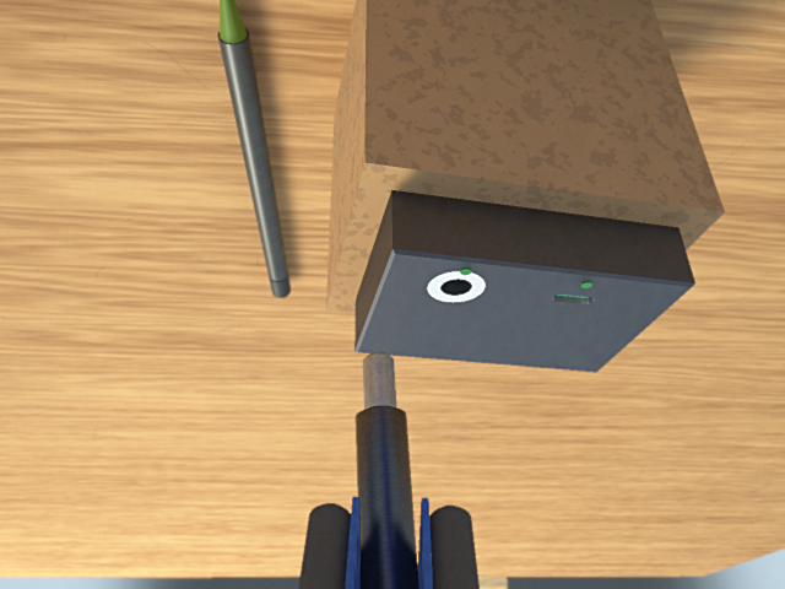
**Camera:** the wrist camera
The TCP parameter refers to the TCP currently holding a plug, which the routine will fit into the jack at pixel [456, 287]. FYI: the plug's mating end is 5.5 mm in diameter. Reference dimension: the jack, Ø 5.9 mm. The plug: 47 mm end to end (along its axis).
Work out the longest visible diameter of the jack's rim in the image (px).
32
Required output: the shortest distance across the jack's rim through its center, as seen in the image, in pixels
17
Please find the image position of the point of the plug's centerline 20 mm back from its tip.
(383, 469)
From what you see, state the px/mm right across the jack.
5.4
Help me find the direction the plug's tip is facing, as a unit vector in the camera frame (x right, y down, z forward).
[-0.06, -0.85, 0.52]
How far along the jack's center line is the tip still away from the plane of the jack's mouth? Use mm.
14.3 mm
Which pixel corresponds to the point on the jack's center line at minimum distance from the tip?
(461, 356)
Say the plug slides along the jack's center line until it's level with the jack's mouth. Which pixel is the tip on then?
(377, 287)
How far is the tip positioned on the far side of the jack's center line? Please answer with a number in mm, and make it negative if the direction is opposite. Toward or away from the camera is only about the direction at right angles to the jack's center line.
-1.1
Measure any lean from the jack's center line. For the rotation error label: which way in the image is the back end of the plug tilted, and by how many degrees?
Right, 2°
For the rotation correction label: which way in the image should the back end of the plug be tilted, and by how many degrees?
Left, 2°
